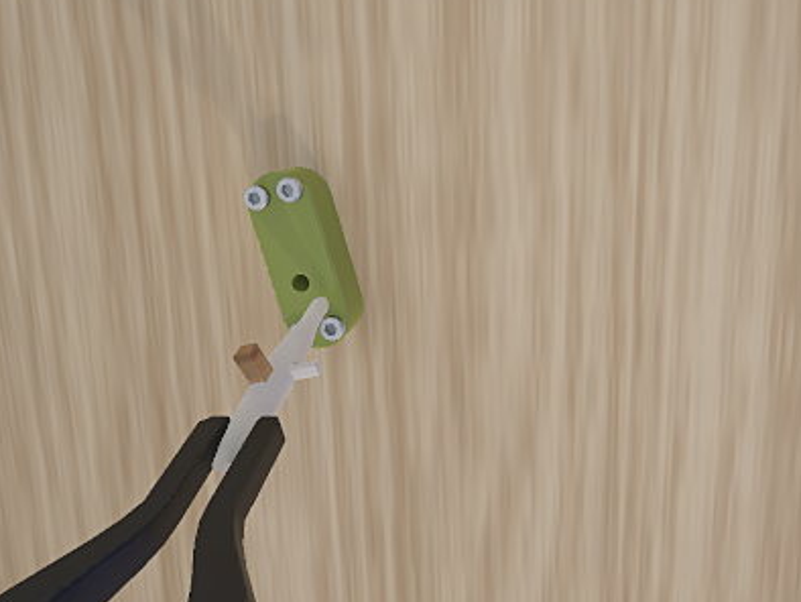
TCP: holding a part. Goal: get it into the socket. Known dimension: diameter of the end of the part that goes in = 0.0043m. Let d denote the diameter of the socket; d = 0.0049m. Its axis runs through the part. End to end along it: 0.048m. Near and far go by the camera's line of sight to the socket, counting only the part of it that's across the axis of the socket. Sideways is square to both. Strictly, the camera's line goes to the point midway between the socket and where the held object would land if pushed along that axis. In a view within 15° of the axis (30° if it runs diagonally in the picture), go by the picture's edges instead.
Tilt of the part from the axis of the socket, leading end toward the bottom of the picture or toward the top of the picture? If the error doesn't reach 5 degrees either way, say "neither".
up

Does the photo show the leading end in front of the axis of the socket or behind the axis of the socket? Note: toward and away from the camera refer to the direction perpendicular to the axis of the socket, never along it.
in front

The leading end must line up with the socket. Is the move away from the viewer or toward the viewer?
away

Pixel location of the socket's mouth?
(300, 283)

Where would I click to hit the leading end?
(322, 301)

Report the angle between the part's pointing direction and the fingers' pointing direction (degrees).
0 degrees

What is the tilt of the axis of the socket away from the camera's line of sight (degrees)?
35 degrees

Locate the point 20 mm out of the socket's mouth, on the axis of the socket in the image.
(253, 311)

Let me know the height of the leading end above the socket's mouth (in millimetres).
2 mm

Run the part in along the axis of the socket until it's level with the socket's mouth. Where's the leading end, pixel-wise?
(326, 298)
